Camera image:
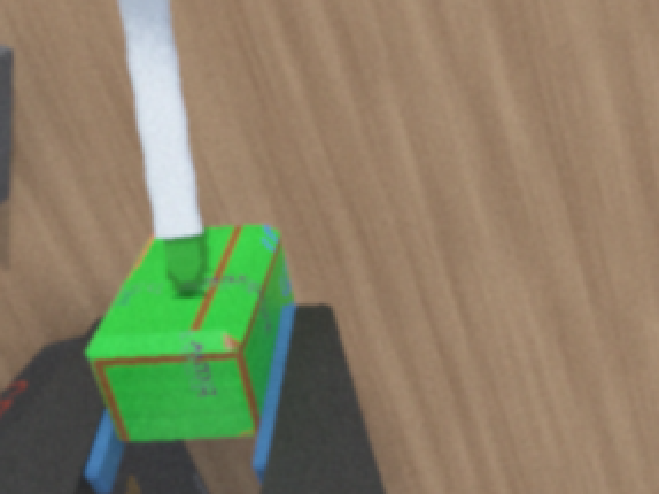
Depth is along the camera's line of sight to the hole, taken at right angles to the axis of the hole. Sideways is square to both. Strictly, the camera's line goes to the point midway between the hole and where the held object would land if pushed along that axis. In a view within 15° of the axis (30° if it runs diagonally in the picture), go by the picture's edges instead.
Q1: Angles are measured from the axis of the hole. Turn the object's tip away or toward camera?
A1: away
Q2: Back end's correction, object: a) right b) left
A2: b
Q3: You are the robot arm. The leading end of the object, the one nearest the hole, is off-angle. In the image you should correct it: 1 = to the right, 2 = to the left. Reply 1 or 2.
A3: 1
